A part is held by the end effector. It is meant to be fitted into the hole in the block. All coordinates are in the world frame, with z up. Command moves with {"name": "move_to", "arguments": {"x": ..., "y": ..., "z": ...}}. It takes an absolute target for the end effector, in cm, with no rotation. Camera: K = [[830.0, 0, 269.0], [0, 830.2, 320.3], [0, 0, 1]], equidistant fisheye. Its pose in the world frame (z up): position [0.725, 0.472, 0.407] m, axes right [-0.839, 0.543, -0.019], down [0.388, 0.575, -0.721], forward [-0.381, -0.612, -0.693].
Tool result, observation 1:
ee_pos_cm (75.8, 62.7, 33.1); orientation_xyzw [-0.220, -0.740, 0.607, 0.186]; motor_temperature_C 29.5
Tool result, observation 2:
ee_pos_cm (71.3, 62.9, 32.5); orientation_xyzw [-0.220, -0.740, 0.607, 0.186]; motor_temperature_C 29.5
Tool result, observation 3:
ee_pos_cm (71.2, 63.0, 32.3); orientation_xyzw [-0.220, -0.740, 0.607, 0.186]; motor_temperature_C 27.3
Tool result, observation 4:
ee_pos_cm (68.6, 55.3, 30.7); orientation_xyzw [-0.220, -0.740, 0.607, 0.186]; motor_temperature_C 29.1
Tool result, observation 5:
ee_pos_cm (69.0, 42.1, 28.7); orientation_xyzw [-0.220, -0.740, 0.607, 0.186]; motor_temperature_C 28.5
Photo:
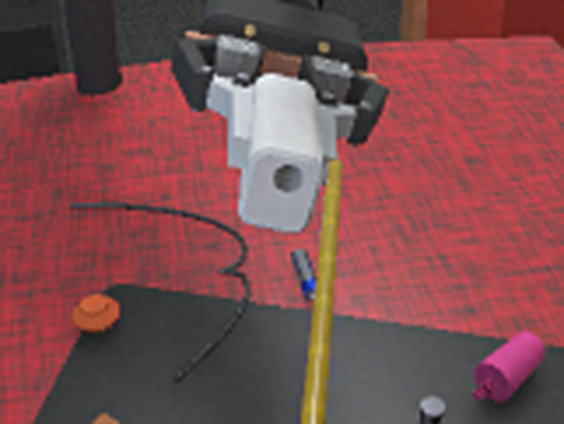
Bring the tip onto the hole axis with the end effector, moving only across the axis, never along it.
{"name": "move_to", "arguments": {"x": 70.3, "y": 41.4, "z": 28.0}}
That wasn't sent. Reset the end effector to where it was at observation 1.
{"name": "move_to", "arguments": {"x": 75.8, "y": 62.7, "z": 33.1}}
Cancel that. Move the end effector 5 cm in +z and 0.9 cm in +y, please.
{"name": "move_to", "arguments": {"x": 69.0, "y": 43.0, "z": 33.7}}
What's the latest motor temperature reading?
28.5 C
